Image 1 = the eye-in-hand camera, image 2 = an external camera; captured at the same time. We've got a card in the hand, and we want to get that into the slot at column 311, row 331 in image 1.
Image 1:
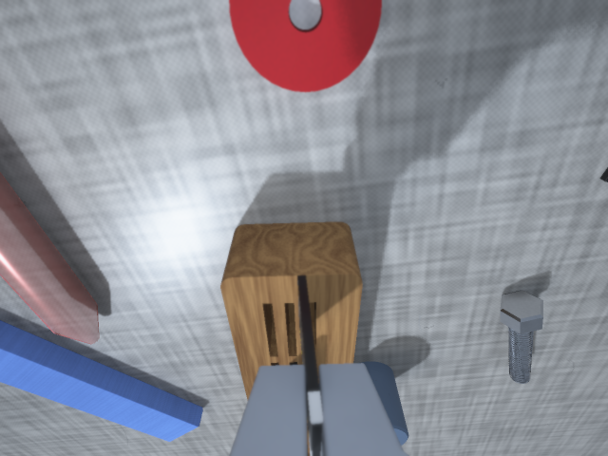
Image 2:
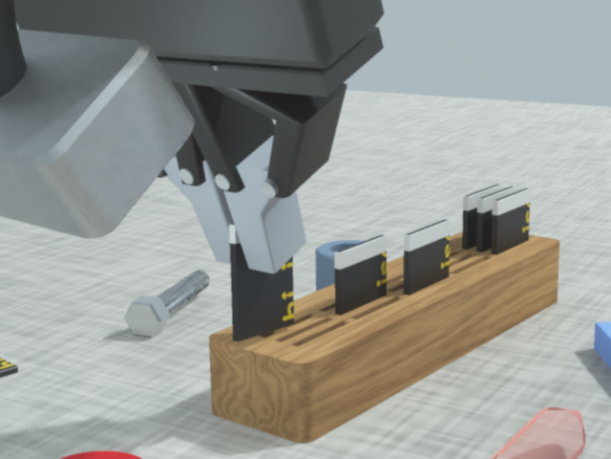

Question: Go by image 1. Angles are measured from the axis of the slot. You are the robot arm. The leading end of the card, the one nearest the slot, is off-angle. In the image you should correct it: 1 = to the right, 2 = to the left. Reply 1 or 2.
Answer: 1
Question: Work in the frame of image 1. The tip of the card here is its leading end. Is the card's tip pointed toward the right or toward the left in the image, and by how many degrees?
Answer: Toward the left, 4°
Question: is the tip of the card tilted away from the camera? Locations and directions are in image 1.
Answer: no
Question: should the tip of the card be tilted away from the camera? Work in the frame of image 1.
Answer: yes
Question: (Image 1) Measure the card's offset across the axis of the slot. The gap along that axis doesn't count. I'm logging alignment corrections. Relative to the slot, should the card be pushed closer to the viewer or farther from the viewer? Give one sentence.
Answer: It should be pushed farther from the viewer.
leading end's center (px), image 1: (302, 305)
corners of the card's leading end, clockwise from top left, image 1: (297, 274), (305, 274), (307, 330), (299, 331)
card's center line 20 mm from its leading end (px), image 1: (310, 382)
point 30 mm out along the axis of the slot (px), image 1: (316, 447)
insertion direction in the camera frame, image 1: [-0.02, -0.59, 0.81]
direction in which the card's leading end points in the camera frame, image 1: [-0.08, -0.65, 0.76]
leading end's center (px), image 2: (264, 332)
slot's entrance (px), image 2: (289, 325)
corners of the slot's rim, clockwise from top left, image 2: (258, 336), (311, 313), (318, 314), (265, 338)
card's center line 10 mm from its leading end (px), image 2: (263, 297)
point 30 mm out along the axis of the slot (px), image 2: (286, 225)
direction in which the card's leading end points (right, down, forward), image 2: [0.02, 0.99, 0.16]
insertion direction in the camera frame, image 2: [0.02, 0.97, 0.26]
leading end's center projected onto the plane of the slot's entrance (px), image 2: (264, 340)
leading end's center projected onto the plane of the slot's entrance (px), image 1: (302, 298)
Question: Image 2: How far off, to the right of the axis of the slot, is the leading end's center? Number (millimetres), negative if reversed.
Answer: -7
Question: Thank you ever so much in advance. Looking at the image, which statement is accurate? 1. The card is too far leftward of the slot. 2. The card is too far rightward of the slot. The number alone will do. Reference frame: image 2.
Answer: 1
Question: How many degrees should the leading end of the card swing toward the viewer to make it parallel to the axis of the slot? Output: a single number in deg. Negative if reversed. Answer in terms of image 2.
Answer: -6
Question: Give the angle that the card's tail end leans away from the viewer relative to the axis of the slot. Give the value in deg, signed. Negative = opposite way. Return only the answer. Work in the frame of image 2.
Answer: 6
